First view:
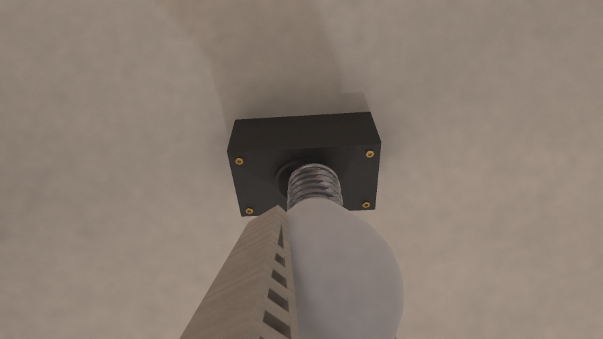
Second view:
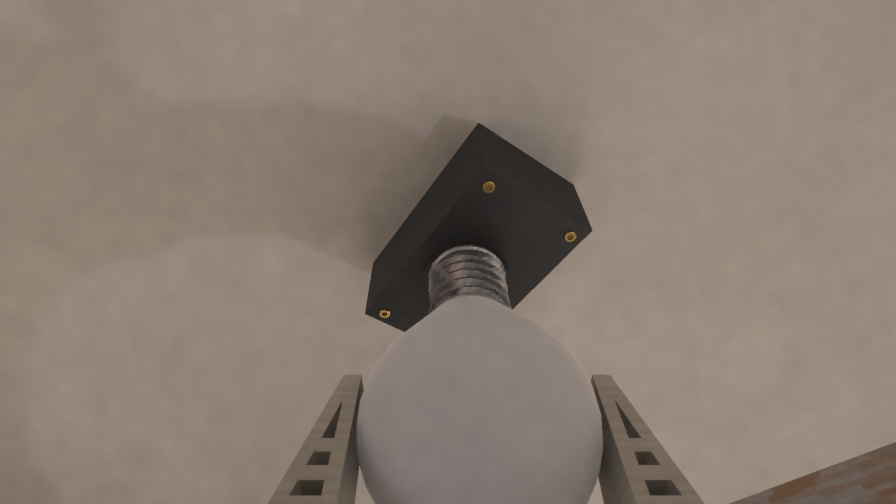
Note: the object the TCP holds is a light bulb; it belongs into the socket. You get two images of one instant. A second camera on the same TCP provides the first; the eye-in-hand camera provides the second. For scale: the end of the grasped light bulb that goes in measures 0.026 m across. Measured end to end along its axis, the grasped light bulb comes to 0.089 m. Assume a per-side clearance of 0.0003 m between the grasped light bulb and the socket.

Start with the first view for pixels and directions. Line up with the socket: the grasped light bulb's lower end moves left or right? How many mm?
5.3 mm left
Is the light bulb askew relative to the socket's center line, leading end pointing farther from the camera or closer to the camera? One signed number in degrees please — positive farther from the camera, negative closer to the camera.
0.0
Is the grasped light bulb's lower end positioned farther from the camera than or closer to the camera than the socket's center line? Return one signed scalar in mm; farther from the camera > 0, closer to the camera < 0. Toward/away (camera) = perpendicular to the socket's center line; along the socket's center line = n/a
-3.4
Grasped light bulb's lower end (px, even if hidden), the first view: (313, 182)
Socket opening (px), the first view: (303, 183)
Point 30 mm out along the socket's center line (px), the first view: (304, 226)
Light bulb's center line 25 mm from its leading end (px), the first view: (316, 218)
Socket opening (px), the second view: (465, 280)
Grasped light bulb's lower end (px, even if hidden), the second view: (467, 273)
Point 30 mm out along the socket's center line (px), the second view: (469, 343)
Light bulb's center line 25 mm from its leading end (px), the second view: (470, 326)
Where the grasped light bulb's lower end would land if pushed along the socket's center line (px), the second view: (466, 266)
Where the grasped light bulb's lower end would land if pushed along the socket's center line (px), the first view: (313, 177)
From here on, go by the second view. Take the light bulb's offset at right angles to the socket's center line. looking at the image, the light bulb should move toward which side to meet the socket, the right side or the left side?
the left side
